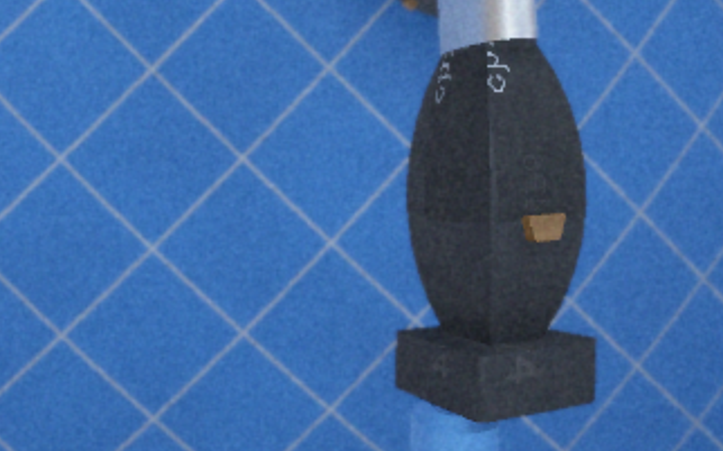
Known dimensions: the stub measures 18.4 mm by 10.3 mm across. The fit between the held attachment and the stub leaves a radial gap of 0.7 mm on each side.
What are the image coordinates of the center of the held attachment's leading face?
(490, 396)
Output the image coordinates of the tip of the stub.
(454, 403)
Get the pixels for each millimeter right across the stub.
7.4
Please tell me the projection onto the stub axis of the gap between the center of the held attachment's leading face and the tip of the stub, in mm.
0 mm
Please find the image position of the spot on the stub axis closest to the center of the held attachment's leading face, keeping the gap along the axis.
(454, 402)
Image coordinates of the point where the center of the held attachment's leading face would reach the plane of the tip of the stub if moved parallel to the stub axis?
(490, 397)
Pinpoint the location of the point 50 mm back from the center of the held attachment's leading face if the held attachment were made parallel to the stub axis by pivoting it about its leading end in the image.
(487, 43)
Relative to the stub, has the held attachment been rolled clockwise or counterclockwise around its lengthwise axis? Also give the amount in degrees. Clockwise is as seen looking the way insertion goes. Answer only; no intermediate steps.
Counterclockwise, 15°
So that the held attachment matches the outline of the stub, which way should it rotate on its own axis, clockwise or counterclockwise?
Clockwise
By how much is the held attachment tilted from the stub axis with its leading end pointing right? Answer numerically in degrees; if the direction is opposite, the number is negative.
0
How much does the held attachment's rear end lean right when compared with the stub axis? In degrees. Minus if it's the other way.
0
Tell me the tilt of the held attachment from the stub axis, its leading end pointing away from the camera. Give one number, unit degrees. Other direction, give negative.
0
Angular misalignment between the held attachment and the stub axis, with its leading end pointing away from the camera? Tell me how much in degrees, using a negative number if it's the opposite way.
0
